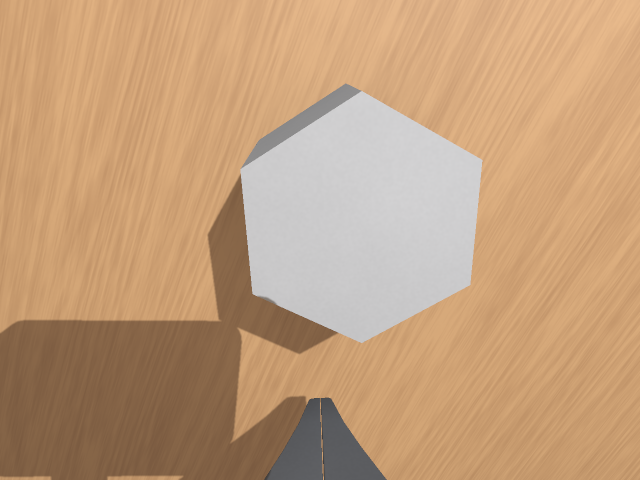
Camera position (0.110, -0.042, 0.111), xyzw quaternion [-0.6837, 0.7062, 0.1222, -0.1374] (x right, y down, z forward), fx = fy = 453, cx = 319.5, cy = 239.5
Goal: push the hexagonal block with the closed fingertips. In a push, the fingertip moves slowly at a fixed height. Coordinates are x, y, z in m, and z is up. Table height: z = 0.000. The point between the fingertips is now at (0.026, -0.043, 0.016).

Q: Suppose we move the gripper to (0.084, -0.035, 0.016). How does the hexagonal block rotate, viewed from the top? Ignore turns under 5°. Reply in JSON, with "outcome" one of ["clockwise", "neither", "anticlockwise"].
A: {"outcome": "clockwise"}

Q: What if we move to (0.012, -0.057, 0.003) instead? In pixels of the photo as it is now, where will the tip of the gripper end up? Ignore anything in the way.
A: (367, 411)
